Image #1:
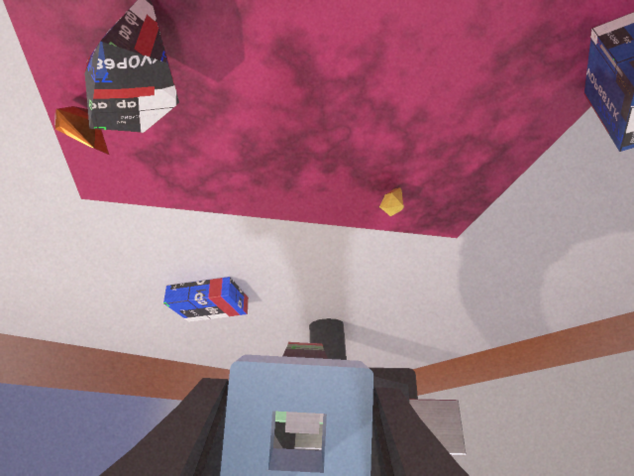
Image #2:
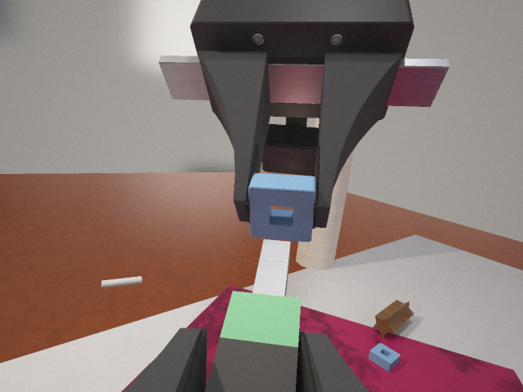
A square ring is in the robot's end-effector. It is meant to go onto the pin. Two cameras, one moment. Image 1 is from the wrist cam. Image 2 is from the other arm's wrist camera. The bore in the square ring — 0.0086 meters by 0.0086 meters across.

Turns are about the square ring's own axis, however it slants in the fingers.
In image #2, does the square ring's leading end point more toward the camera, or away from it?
toward
